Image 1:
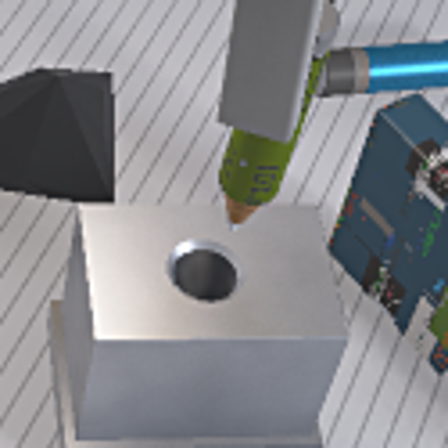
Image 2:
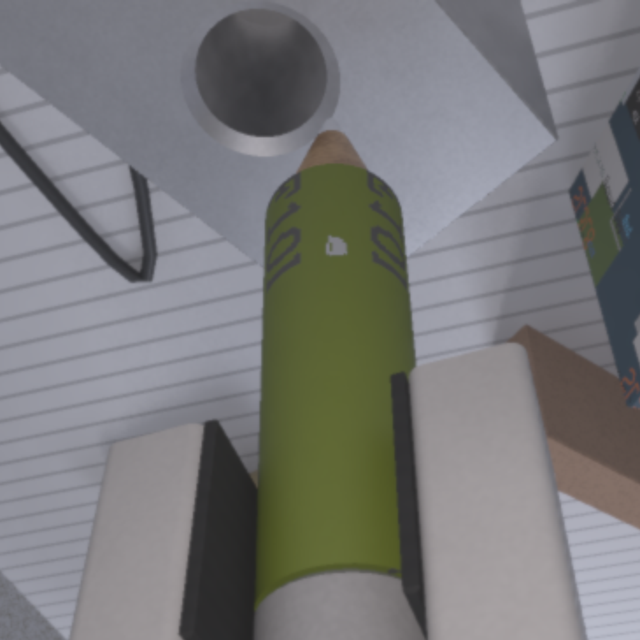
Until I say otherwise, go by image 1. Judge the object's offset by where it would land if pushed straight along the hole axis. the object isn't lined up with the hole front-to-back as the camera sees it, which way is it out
back, away from the camera
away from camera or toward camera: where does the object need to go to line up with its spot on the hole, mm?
toward camera, 9.3 mm
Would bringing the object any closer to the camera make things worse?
No
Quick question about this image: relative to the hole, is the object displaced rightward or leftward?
It's displaced rightward.
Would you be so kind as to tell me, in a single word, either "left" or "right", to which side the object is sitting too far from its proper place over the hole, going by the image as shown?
right
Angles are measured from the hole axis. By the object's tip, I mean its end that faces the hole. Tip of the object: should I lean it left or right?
Right.
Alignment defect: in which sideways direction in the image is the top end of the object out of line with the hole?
Right
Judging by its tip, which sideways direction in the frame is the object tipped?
Left
